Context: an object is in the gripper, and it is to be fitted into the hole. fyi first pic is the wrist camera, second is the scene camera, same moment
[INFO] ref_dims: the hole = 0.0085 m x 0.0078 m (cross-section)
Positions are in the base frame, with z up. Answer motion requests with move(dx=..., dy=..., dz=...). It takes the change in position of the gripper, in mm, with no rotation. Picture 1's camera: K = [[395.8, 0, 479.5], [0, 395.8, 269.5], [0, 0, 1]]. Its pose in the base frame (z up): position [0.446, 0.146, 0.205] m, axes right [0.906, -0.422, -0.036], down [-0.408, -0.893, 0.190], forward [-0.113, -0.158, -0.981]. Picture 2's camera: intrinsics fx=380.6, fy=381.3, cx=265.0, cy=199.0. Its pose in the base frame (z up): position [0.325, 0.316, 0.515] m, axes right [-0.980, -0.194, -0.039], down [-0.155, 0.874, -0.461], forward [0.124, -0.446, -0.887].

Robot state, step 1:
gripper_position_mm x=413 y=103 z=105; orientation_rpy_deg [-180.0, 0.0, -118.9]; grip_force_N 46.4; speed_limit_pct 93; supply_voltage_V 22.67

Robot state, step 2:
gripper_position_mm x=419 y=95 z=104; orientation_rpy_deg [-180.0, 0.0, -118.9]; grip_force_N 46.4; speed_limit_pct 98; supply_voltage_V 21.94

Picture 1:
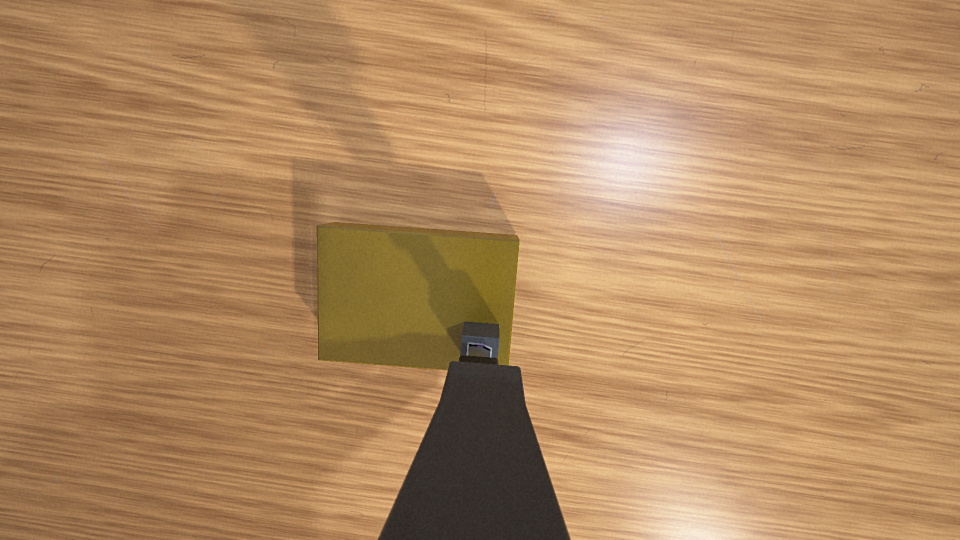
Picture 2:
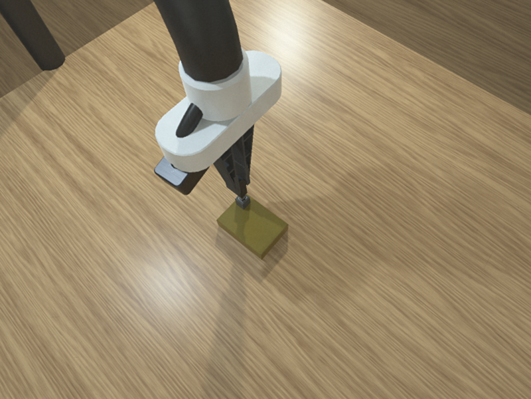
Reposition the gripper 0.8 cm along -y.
move(dx=0, dy=-8, dz=0)
